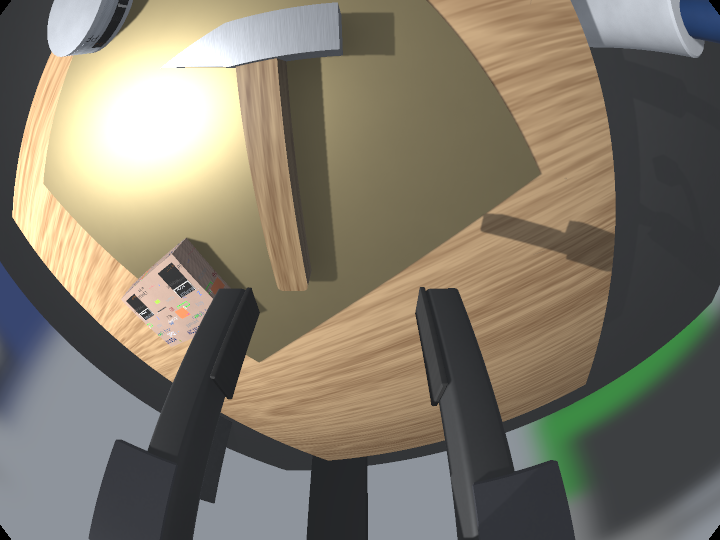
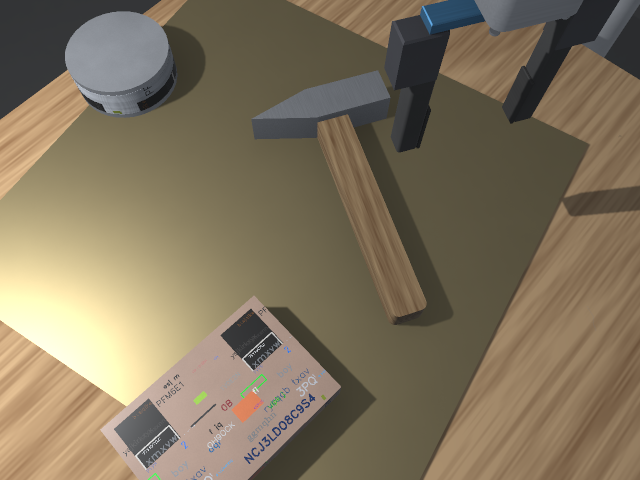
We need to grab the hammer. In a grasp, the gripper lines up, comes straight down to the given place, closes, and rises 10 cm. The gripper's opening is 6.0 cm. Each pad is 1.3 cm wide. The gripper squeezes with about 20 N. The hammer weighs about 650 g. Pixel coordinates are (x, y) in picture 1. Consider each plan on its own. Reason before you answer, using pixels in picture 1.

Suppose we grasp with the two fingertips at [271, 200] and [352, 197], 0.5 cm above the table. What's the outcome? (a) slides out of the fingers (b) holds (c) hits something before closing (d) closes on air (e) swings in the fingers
Way in: a finger hits the hammer at [259, 217].
Answer: c

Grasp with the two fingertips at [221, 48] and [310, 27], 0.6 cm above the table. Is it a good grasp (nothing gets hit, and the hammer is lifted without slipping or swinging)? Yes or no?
Way in: a finger hits the hammer at [305, 9].
Answer: No
